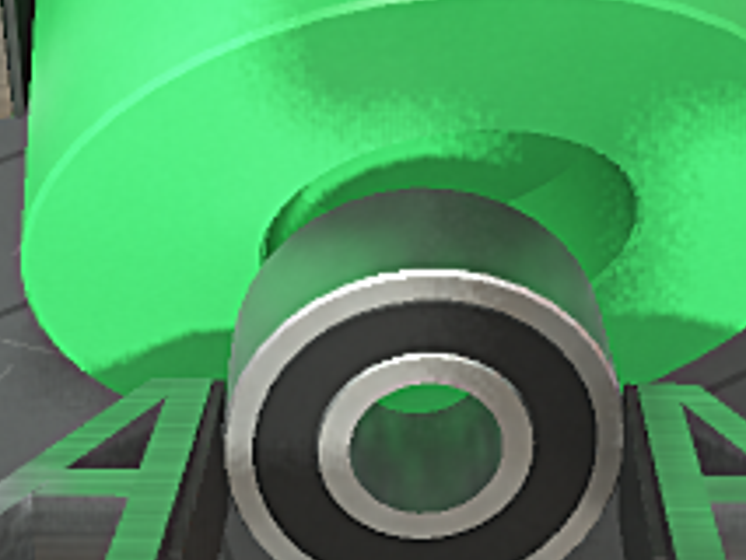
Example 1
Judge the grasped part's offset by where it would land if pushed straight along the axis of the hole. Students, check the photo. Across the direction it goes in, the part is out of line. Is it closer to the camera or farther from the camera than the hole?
Farther
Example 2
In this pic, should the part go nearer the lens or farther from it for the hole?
Nearer
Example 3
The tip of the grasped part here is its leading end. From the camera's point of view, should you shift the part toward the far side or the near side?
The near side
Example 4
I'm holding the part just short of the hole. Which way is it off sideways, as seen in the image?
Left.
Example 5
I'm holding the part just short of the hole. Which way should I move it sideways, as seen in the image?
Right.
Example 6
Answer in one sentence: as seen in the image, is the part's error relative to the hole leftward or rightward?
Its error is leftward.
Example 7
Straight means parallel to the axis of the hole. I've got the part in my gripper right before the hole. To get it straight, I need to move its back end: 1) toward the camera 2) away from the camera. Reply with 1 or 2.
2
